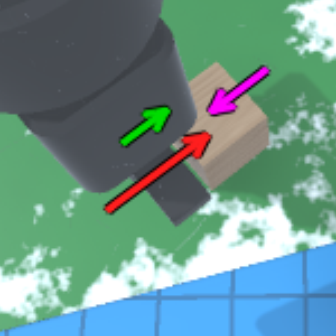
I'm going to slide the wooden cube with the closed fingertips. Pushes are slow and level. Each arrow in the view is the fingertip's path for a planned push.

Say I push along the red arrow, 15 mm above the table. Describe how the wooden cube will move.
It slides along with almost no turn.

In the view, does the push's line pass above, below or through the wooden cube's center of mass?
Through it

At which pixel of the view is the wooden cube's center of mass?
(214, 127)

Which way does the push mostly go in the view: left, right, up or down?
right

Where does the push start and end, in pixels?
From (108, 209) to (205, 136)
